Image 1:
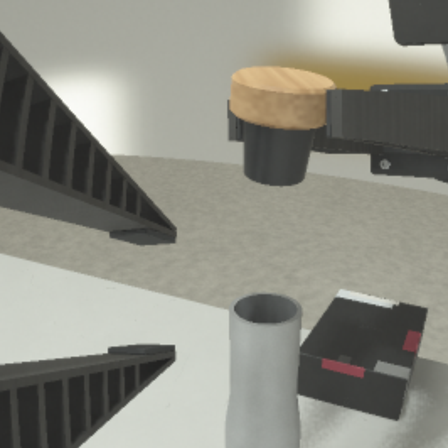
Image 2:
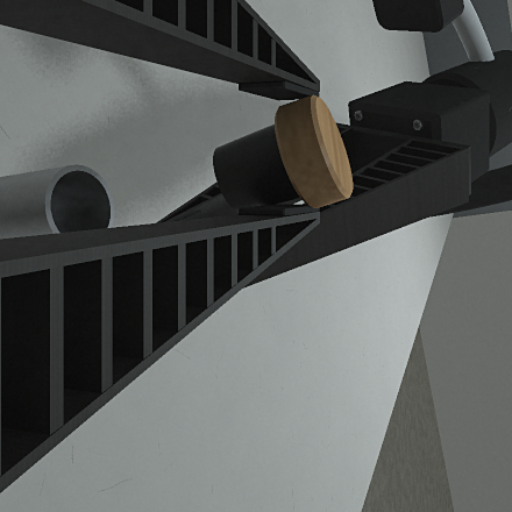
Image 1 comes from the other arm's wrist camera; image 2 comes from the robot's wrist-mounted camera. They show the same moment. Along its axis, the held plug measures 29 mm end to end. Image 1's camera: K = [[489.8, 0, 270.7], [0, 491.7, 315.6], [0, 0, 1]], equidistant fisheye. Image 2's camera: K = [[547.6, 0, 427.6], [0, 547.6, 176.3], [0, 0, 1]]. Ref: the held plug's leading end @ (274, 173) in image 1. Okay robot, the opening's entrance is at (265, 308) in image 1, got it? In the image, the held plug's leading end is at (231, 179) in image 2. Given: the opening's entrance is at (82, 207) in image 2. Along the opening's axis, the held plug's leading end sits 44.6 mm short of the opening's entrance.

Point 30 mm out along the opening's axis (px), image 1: (268, 219)
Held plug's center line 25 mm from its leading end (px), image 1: (283, 90)
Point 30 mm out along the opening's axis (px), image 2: (181, 192)
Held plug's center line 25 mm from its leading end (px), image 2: (321, 150)
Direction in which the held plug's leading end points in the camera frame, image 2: [-0.95, 0.31, 0.04]
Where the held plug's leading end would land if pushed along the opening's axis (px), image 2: (81, 202)
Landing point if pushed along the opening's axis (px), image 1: (269, 309)
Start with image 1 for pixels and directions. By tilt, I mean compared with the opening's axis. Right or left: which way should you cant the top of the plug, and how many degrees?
Left, 4 degrees
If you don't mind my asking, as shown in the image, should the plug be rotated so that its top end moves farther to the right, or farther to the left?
Its top end should move 4° farther to the left.
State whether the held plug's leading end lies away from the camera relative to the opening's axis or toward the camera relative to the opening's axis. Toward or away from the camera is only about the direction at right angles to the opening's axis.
Toward
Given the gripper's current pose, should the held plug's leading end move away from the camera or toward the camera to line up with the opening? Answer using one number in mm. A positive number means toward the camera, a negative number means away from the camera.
-0.6
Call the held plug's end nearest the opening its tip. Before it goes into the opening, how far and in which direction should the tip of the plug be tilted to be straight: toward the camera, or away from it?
11° toward the camera
